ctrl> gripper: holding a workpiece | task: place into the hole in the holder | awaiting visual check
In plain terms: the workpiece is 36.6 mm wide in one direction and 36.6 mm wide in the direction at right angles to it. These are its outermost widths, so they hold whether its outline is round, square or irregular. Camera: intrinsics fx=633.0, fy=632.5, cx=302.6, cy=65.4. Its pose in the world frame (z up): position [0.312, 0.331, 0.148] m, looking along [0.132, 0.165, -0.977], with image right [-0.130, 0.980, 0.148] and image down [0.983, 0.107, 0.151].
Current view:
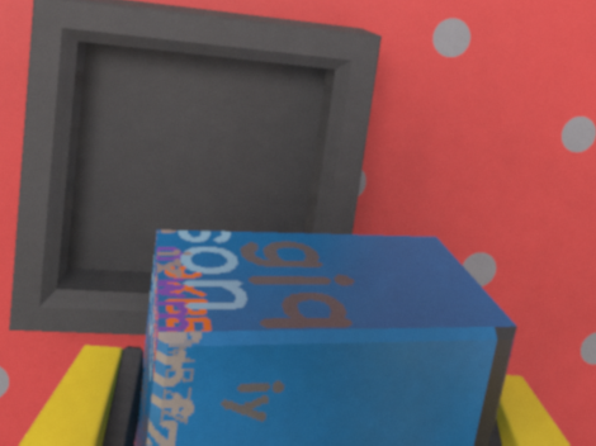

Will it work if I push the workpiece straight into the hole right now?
Not yet. Swing the workpiece's rear end 4° left and 4° closer to the camera, pivoting on its leading end. Shift the workpiece 10 mm left and 19 mm closer to the camera. Then slide it straight in.
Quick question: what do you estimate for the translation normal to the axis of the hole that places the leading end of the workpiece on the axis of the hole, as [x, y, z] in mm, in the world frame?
[-16.6, -13.6, 0.0]
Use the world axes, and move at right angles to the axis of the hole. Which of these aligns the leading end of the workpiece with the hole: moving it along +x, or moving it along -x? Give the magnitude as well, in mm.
17 mm -x
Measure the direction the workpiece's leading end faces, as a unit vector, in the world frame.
[-0.06, -0.09, -0.99]
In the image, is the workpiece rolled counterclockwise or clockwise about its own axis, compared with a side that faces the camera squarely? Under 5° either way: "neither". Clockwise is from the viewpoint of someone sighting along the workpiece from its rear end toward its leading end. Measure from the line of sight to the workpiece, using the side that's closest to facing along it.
Clockwise
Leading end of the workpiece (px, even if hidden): (283, 356)
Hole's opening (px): (196, 182)
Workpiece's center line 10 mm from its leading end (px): (300, 412)
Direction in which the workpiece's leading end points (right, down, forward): [-0.23, -0.22, 0.95]
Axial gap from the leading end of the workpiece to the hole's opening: 19 mm
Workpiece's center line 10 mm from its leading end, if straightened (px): (294, 407)
